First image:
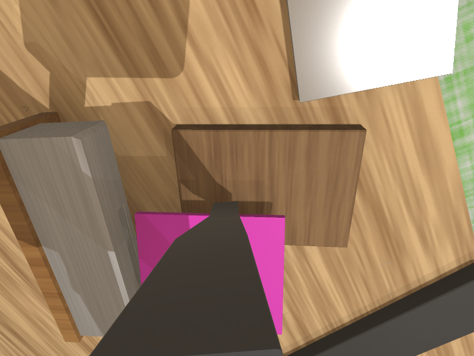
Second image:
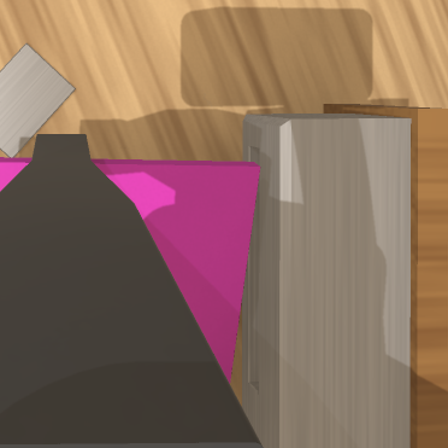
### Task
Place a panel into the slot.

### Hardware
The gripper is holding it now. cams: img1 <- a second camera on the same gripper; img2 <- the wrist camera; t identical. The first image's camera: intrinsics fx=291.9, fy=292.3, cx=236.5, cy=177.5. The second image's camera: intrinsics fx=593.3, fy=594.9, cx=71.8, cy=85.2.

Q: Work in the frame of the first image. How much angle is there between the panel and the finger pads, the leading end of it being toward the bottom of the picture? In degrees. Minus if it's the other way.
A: -4
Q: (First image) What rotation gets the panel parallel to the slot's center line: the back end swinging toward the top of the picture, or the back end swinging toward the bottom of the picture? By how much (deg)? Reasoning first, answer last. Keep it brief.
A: Leading end at (141, 270)
50 mm back along its center line: (246, 275)
If it were straight, that would be at (246, 272)
The difference has a component of 2.9 px toward the bottom of the picture
At about 2.32 px/mm, that's 2.9 / 2.32 = 1.2 mm
Its back end leans asin(1.2 / 50) = 1° that way, so its leading end points toward the top of the picture
Answer: Up, 1°
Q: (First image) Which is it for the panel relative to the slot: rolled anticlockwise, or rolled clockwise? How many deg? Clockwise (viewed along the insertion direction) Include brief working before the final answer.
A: Across its leading end, its midline runs from (135, 212) to (146, 323)
Matched to the slot, that would run from (129, 218) to (150, 313)
So it's rolled about 12° clockwise
Answer: Clockwise, 12°
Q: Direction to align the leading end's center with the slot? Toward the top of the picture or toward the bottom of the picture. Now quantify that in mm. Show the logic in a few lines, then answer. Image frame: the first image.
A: Leading end at (141, 270), slot at (134, 259)
Gap along the axis ≈ 6.6 mm
Pushed straight in, it lands at (127, 270)
Its miss has a component of 10.7 px toward the bottom of the picture
Scale that way ≈ 2.16 px/mm
Offset = 10.7 / 2.16 = 5.0 mm
Answer: Up, 5.0 mm
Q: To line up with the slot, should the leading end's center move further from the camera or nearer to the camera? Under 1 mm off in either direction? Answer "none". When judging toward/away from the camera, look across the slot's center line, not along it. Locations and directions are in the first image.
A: Further
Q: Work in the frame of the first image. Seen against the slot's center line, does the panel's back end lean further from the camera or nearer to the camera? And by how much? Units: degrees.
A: Further, 1°
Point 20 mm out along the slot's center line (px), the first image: (173, 260)
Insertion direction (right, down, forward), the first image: [-0.99, 0.02, 0.12]
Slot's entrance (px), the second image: (253, 267)
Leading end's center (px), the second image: (241, 279)
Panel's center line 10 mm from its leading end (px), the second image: (201, 280)
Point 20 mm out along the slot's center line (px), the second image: (176, 271)
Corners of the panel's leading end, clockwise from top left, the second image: (254, 161), (261, 166), (229, 390), (224, 381)
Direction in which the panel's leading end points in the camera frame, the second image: [0.99, 0.04, 0.15]
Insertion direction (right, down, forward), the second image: [0.99, 0.00, 0.15]
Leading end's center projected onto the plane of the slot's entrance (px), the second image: (268, 278)
